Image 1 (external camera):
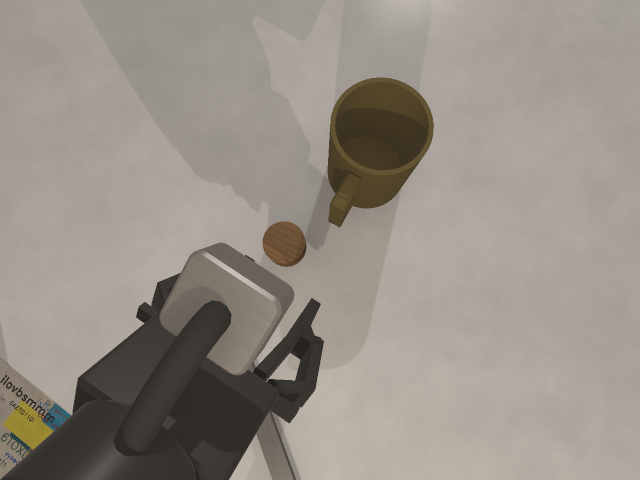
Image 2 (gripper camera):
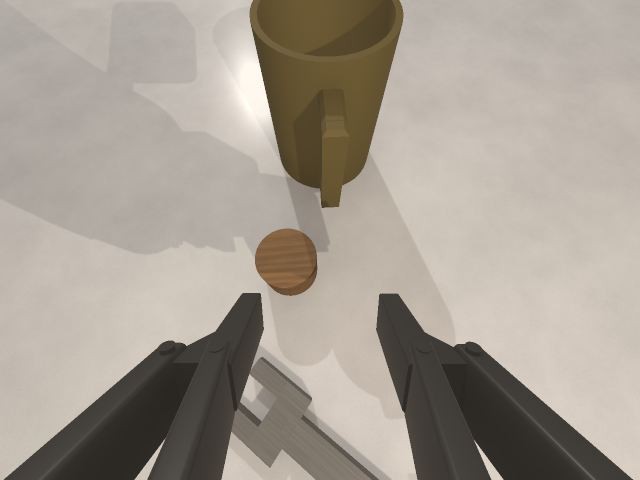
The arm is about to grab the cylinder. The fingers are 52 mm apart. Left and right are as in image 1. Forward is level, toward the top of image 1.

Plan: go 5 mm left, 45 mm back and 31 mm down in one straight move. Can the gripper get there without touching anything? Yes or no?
Yes
